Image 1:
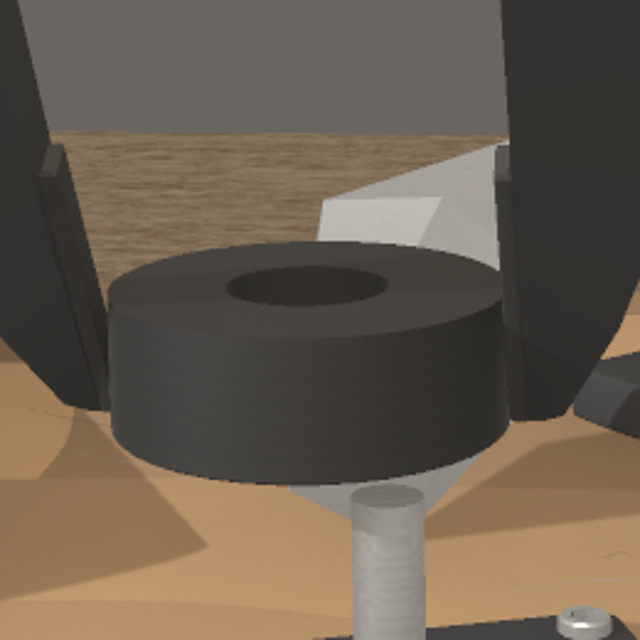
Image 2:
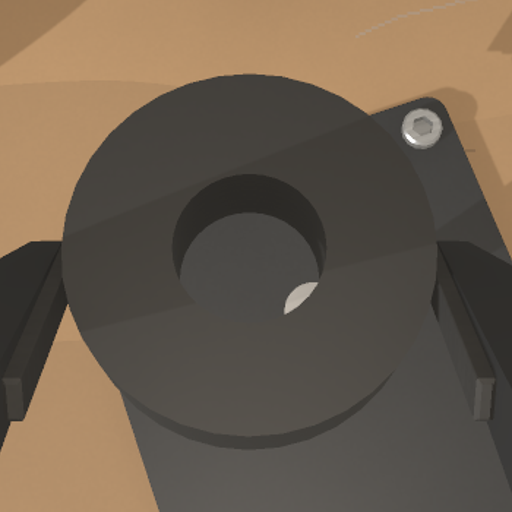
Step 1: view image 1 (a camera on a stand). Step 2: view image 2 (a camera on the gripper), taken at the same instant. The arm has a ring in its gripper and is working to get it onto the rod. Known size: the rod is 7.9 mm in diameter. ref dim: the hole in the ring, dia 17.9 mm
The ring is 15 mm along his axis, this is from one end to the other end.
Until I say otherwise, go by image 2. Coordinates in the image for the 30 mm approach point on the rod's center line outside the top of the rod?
x=328, y=250

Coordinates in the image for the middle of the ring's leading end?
x=249, y=279

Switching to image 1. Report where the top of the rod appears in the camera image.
x=387, y=495

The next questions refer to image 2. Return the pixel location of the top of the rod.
x=314, y=310

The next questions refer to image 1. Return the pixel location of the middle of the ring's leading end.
x=310, y=421

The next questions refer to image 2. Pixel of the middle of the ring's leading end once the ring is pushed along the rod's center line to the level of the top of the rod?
x=249, y=292

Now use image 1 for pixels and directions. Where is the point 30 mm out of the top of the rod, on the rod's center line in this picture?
x=382, y=223

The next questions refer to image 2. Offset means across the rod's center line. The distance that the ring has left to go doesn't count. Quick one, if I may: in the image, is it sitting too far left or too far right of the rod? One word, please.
left

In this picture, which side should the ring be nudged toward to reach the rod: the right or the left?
It should be nudged toward the right.

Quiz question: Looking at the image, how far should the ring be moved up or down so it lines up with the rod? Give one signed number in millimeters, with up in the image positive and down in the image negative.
-2.5 mm

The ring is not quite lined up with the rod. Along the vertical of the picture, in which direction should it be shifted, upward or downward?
Downward

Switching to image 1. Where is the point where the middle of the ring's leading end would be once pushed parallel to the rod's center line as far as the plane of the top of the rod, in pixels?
x=311, y=486

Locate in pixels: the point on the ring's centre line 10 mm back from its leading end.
x=308, y=332

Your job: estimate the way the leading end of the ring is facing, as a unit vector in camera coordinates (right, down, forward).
[0.02, 0.99, 0.14]
